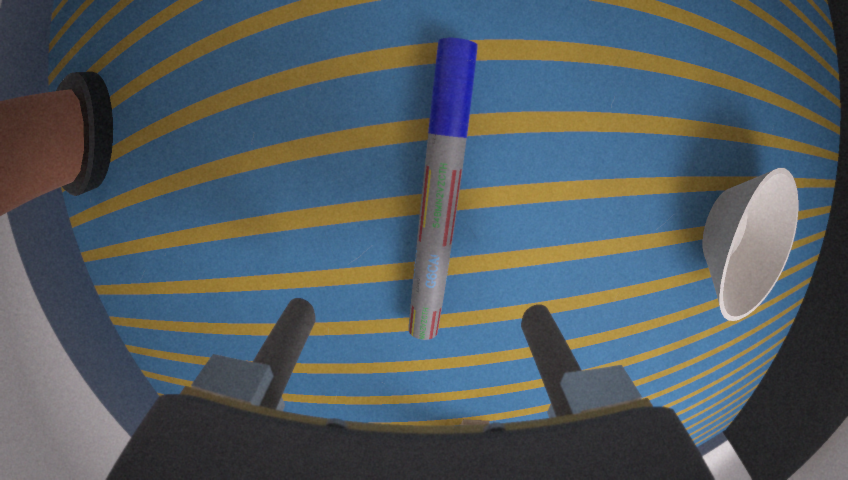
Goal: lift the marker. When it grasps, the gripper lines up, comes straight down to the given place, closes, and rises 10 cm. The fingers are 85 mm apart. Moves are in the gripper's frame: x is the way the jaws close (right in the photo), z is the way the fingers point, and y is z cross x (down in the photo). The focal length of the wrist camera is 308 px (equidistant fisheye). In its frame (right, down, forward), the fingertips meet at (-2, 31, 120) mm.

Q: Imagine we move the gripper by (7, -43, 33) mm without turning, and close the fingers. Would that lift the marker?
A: Yes

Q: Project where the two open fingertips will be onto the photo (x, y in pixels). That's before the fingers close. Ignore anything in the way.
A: (342, 190) and (530, 197)

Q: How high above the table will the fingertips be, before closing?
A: 7 mm

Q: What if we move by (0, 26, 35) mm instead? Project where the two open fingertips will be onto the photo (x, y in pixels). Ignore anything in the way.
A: (340, 315) and (495, 319)

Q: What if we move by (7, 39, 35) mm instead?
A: (355, 333) and (504, 336)

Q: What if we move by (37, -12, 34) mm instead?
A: (409, 255) and (574, 258)

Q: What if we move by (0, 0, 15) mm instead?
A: (324, 294) and (513, 300)

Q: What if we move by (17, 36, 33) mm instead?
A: (372, 332) and (522, 333)

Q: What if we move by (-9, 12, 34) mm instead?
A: (321, 293) and (483, 298)
